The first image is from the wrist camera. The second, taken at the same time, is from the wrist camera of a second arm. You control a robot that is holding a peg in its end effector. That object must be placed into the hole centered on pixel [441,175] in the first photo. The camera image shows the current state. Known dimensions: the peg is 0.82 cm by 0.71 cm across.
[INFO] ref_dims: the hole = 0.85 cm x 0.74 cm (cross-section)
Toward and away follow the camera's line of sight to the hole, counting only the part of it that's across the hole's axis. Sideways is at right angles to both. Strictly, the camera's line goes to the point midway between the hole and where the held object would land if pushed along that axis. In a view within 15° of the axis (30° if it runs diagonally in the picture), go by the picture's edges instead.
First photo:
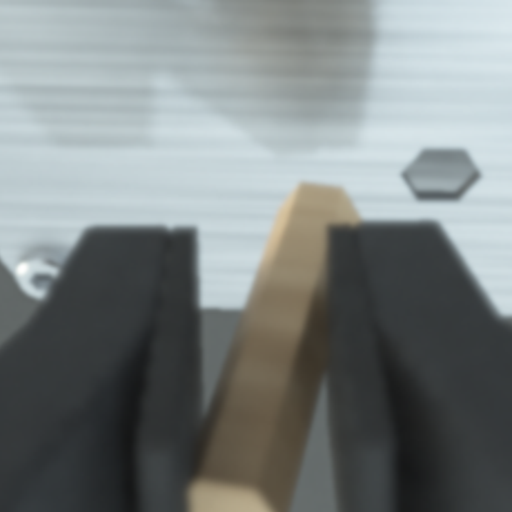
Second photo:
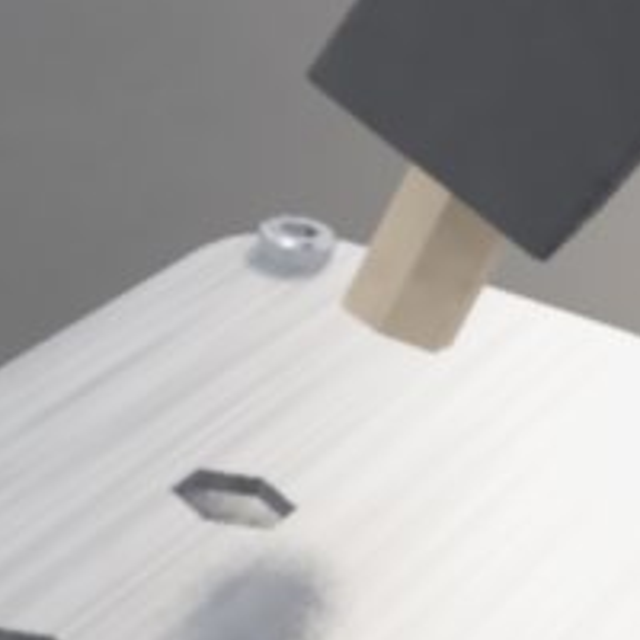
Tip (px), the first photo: (320, 214)
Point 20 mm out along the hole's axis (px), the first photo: (462, 325)
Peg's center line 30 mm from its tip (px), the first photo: (252, 440)
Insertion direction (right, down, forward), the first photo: [0.02, -0.60, 0.80]
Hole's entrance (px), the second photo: (233, 498)
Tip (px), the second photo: (395, 326)
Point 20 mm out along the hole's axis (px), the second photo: (307, 215)
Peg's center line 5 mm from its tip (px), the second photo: (431, 258)
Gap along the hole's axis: 10 mm
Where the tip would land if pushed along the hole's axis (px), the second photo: (359, 451)
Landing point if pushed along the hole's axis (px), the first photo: (318, 148)

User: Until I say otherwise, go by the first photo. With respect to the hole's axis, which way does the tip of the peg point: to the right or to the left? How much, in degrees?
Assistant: Right, 10.3 deg

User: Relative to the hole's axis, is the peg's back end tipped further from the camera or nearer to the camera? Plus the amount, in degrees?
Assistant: Nearer, 10.2 deg

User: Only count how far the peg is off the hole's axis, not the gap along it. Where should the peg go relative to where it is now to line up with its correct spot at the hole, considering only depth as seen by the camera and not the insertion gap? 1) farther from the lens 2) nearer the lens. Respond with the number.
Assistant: 1

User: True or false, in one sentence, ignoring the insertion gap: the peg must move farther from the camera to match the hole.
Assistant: True, it must move farther from the camera.

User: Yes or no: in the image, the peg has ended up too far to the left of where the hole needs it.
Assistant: Yes

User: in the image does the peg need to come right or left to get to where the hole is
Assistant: right
